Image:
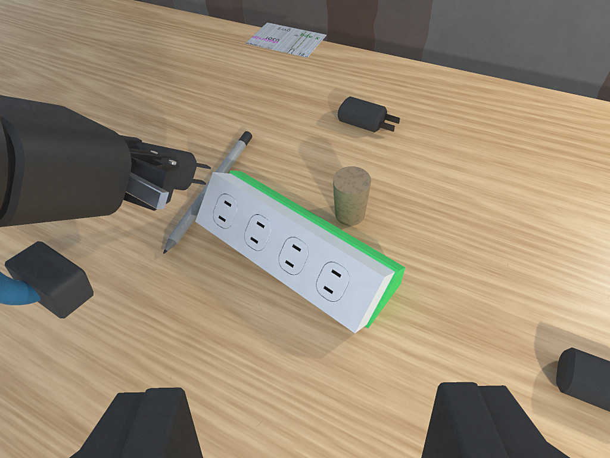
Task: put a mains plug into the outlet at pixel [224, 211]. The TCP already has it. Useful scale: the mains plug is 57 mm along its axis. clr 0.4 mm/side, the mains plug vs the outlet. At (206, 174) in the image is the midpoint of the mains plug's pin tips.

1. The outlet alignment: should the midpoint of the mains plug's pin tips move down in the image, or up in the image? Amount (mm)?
down, 27 mm
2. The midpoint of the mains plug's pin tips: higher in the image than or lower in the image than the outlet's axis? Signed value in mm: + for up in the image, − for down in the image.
27
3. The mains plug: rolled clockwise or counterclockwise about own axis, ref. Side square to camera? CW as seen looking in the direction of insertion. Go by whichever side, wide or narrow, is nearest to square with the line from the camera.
clockwise
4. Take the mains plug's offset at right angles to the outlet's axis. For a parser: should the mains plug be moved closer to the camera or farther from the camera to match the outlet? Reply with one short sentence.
It should be moved closer to the camera.
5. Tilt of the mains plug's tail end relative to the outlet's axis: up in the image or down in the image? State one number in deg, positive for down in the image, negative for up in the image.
-5
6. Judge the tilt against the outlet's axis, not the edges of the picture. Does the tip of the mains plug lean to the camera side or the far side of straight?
It leans to the camera side, by 12°.
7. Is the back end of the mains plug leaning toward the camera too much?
No
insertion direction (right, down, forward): [0.49, -0.06, 0.87]
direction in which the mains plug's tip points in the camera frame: [0.65, 0.04, 0.75]
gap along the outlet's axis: 1 mm
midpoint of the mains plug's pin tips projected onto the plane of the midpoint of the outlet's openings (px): (207, 174)
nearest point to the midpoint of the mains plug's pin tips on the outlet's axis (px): (224, 211)
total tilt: 13 deg
